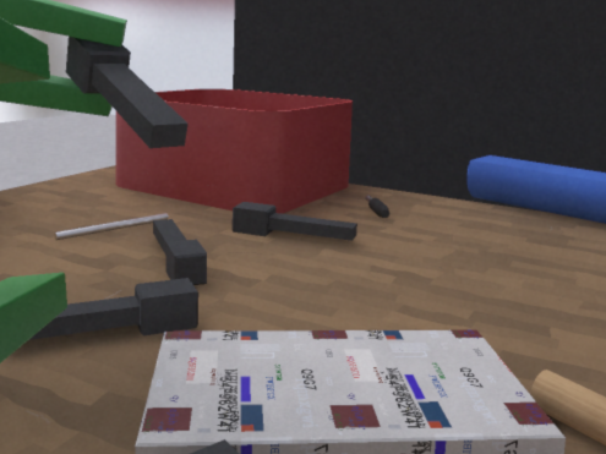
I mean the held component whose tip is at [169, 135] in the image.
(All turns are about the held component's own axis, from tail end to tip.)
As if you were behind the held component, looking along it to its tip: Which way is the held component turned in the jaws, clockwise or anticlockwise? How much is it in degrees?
clockwise, 6°
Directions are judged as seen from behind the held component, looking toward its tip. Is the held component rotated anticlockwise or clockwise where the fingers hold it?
clockwise
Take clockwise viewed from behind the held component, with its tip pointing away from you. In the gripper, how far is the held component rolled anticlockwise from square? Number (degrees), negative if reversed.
-6
